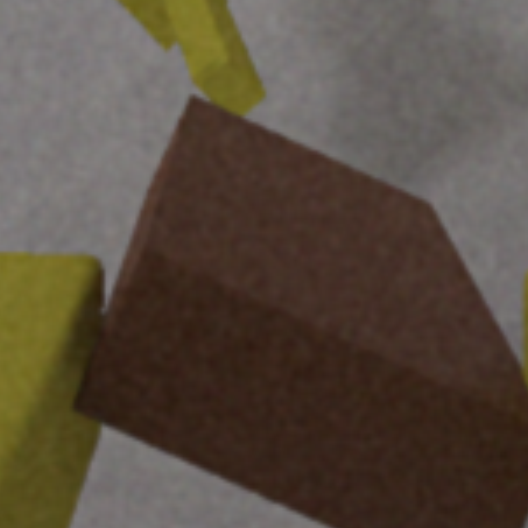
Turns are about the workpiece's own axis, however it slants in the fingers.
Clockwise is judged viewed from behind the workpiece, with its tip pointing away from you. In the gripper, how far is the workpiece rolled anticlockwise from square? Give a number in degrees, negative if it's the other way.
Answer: -23
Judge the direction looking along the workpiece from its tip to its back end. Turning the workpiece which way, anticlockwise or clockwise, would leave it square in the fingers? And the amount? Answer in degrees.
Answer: 23° clockwise
